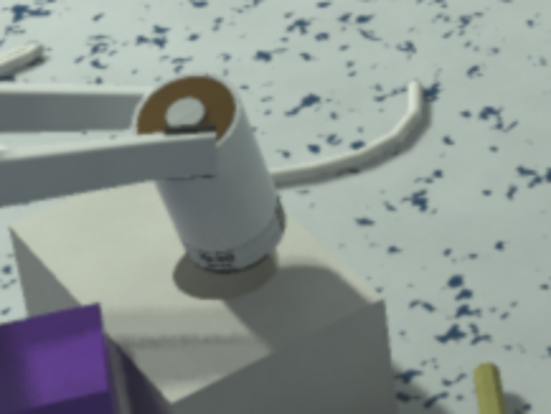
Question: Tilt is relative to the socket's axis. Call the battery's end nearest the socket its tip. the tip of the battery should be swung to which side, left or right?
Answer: left
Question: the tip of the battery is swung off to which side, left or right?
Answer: right
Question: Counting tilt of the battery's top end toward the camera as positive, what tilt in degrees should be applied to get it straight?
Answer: -19.7°
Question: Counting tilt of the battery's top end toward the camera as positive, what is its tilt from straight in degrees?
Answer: 19.7°
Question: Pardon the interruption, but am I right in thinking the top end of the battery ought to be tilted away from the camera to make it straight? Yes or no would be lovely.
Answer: Yes
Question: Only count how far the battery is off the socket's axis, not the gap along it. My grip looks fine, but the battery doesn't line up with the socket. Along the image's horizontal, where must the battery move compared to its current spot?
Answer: To the left of it.
